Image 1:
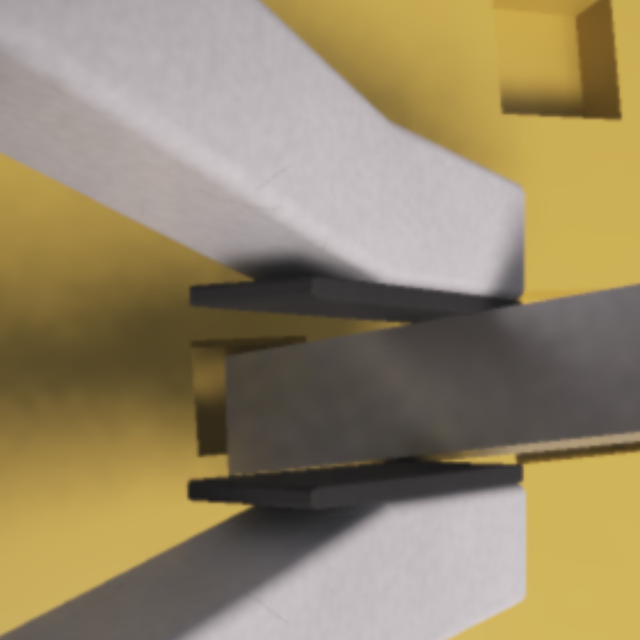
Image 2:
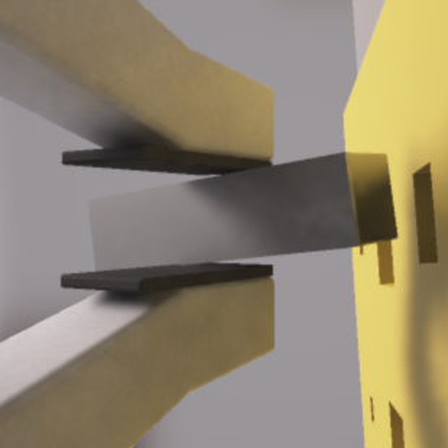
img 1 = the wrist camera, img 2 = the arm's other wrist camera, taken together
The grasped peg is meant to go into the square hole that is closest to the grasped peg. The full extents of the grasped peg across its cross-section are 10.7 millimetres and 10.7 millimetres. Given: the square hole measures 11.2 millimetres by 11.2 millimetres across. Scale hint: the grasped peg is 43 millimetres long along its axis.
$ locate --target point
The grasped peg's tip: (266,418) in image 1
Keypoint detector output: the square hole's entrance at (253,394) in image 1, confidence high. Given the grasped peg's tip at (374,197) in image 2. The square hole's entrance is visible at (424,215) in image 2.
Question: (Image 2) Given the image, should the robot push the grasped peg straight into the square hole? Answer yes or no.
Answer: No. Swing the grasped peg's back end 4° toward the top of the picture and 33° to the near side, pivoting on its tip. Roll it 4° counterclockwise, as seen from its back end. Shift the grasped peg 2.5 mm toward the bottom of the picture. Then push it straight in.
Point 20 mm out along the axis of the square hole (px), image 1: (306,382)
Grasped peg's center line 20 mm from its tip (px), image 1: (441,394)
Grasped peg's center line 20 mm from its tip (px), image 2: (239,216)
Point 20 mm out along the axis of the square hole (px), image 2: (253,225)
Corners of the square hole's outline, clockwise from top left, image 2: (412,173), (430,161), (438,263), (419,263)
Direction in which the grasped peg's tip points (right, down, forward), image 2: [0.83, -0.14, -0.54]
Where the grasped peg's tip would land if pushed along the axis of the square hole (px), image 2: (423,194)
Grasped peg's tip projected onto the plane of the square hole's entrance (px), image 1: (253,419)

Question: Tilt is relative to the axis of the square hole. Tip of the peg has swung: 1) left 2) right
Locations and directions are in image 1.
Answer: 1

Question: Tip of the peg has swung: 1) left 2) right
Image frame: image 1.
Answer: 1

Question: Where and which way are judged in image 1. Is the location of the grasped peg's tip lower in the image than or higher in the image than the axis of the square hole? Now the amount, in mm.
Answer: 2.5 mm lower

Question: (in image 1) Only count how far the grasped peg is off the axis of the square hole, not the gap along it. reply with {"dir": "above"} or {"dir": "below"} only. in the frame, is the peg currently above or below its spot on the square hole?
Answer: {"dir": "below"}
